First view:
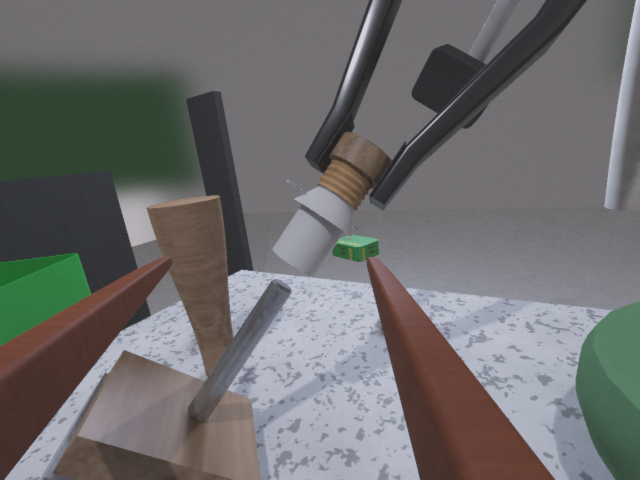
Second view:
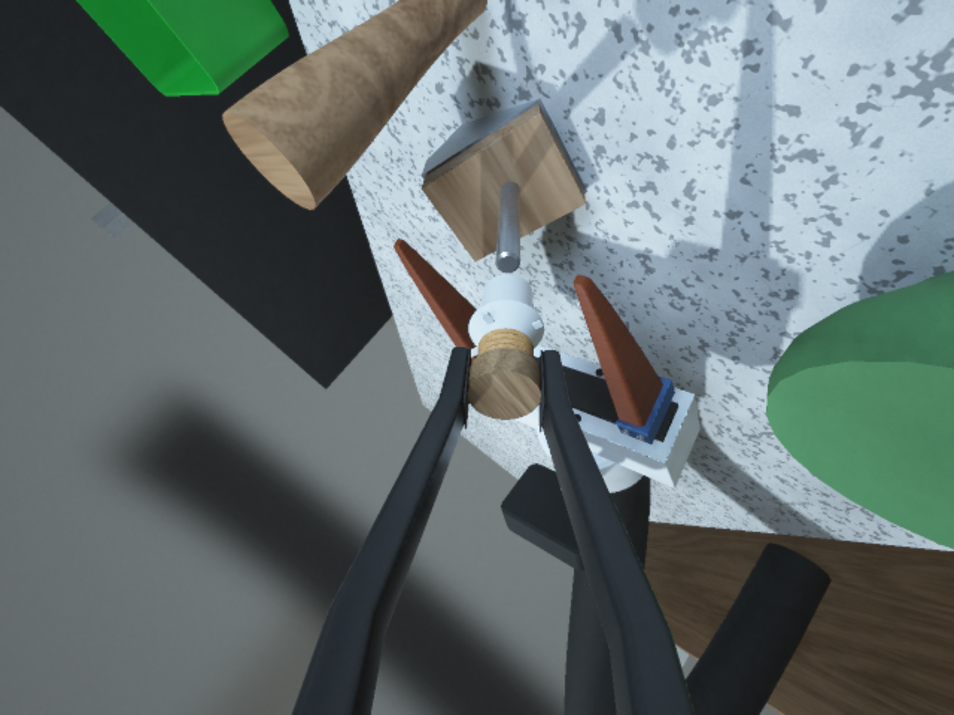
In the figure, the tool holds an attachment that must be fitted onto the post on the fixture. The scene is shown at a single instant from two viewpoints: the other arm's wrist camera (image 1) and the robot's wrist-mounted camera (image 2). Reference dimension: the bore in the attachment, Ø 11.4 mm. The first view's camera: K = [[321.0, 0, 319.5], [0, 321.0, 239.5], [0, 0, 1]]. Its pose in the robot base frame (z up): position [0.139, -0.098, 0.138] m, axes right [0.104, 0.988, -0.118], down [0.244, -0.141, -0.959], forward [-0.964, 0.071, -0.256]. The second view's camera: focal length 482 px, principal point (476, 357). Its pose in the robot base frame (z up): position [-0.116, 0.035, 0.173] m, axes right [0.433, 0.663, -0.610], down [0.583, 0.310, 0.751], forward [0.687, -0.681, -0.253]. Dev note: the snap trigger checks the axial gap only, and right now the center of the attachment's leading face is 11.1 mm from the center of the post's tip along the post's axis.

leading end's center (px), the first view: (293, 263)
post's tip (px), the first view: (283, 284)
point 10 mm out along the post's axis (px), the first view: (295, 265)
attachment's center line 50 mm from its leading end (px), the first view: (359, 162)
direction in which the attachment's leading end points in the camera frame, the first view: [-0.55, 0.83, 0.03]
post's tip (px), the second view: (507, 264)
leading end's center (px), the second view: (507, 295)
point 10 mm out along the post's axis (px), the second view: (507, 278)
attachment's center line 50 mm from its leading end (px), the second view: (504, 383)
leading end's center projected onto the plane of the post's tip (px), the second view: (508, 279)
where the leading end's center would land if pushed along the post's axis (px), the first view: (278, 285)
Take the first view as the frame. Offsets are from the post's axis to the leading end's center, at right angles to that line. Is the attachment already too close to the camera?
Yes
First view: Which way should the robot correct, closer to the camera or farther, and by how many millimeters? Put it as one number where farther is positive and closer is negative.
+7.5 mm
